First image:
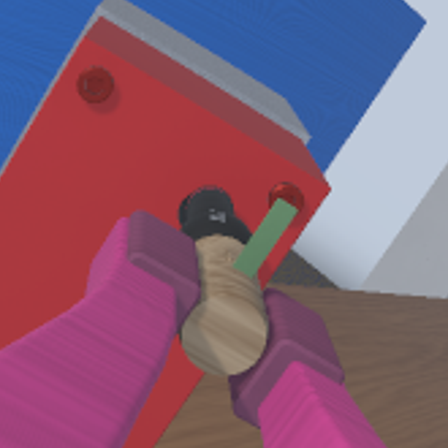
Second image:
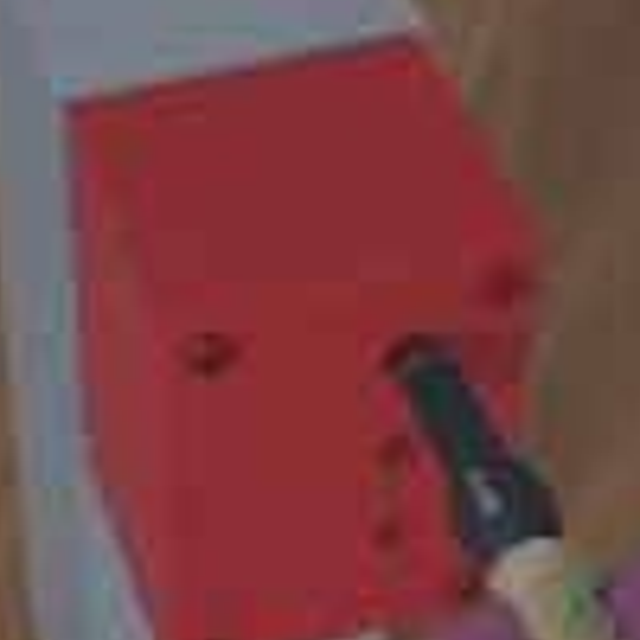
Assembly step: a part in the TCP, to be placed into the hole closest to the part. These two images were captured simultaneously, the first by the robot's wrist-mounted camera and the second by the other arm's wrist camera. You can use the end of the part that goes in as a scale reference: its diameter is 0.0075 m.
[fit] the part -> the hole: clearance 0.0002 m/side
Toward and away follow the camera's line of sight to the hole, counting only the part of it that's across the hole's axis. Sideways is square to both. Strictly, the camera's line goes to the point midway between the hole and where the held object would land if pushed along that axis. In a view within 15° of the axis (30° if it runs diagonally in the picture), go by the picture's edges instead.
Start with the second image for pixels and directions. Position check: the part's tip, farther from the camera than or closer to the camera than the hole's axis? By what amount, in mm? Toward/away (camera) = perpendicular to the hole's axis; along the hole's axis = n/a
Closer, 2.2 mm
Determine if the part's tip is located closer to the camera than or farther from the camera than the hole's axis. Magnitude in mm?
Closer, 2.2 mm
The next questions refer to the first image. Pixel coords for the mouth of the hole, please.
(201, 214)
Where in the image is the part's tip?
(209, 207)
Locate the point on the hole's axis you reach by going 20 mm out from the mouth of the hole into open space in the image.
(206, 251)
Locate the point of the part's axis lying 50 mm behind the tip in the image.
(222, 321)
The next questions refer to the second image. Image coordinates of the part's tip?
(423, 362)
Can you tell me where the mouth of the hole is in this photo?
(413, 356)
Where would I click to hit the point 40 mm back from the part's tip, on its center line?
(557, 617)
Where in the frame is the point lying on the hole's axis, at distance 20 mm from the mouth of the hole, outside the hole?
(477, 476)
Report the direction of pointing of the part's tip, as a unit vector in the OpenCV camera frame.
[-0.31, -0.50, 0.81]
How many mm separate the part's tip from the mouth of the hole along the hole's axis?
3.3 mm
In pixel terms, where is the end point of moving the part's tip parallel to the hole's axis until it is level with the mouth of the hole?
(413, 343)
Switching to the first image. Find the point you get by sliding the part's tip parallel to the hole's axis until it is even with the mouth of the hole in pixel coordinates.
(209, 202)
